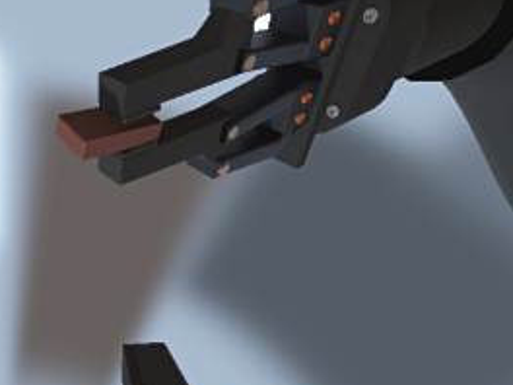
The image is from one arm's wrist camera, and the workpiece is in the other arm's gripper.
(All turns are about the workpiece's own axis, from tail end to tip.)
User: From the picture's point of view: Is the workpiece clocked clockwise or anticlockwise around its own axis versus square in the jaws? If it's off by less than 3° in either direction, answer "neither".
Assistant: clockwise
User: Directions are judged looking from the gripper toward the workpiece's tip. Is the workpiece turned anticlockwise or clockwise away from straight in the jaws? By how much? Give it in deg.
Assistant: 12° anticlockwise
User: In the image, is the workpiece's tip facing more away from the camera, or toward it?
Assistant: toward
